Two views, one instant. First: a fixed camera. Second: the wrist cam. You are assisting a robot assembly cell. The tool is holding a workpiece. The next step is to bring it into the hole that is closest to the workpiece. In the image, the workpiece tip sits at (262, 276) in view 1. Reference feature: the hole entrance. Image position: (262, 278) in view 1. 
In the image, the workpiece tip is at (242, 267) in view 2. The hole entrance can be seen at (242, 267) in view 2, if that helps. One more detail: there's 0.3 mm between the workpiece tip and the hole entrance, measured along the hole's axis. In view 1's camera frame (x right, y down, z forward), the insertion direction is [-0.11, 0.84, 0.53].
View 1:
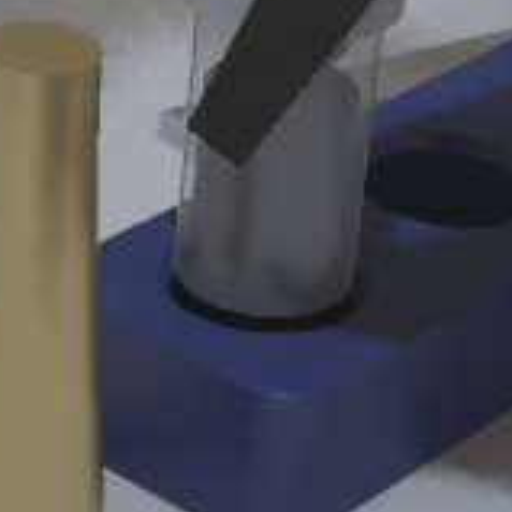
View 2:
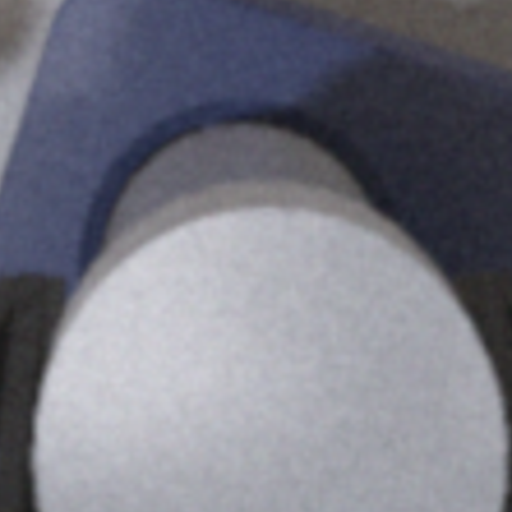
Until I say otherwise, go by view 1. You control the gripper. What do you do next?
It's lined up and straight, so guide it straight in.
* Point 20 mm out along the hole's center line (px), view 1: (274, 154)
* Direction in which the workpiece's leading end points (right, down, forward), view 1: [-0.12, 0.85, 0.52]
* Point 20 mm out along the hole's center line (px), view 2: (248, 321)
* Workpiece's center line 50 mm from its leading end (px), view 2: (268, 432)
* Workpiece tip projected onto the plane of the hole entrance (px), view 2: (242, 267)
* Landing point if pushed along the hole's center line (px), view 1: (262, 277)
